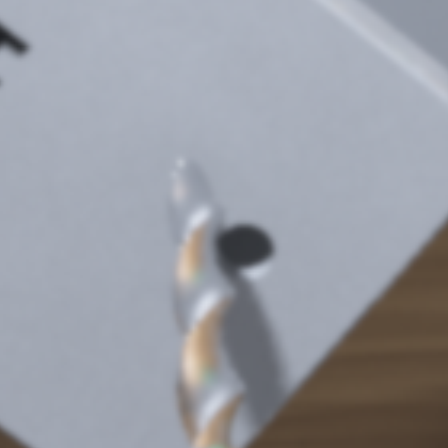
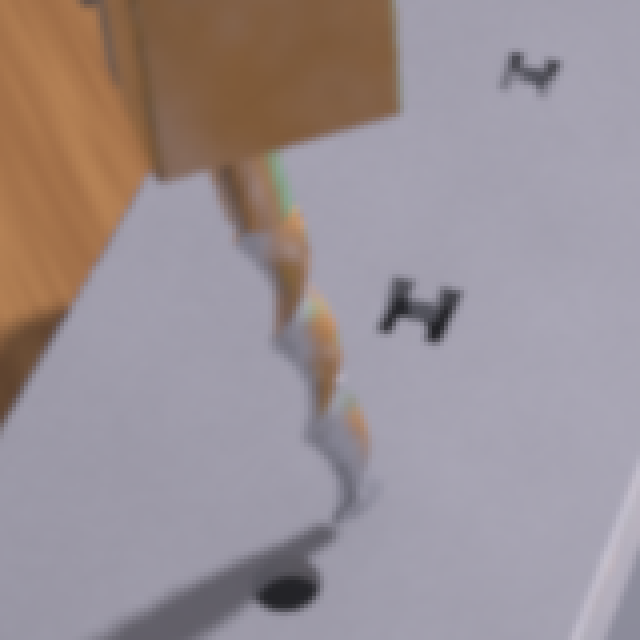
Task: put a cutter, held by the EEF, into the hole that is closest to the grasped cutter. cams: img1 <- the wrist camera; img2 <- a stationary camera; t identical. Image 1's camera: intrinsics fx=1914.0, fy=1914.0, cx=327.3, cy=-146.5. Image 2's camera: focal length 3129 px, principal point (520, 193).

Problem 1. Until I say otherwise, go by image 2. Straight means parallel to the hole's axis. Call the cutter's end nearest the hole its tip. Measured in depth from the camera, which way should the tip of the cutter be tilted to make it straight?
Toward the camera
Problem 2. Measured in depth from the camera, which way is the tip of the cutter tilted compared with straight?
Away from the camera
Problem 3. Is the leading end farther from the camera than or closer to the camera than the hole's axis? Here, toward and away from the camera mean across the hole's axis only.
farther
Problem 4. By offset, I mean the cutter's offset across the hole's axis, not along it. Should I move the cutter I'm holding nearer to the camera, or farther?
I should move it nearer.
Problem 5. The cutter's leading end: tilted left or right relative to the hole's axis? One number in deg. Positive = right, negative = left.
6
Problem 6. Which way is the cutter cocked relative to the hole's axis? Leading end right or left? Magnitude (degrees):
right, 6°
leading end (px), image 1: (194, 181)
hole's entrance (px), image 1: (244, 251)
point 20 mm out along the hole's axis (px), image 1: (227, 379)
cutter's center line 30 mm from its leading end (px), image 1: (214, 435)
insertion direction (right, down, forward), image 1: [0.01, -0.22, 0.98]
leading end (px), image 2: (357, 501)
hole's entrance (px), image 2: (286, 584)
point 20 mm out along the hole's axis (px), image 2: (256, 377)
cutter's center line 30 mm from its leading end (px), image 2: (271, 240)
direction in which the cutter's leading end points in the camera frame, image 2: [0.12, 0.58, 0.81]
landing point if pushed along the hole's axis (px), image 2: (359, 514)
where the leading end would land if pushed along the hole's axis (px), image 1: (195, 174)
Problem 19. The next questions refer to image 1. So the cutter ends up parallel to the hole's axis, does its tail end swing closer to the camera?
yes
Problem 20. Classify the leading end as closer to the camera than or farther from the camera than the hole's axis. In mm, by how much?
closer, 5.5 mm
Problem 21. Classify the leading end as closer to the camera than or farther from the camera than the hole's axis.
closer
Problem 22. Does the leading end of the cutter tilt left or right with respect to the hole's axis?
left
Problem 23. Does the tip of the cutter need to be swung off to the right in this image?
Yes.
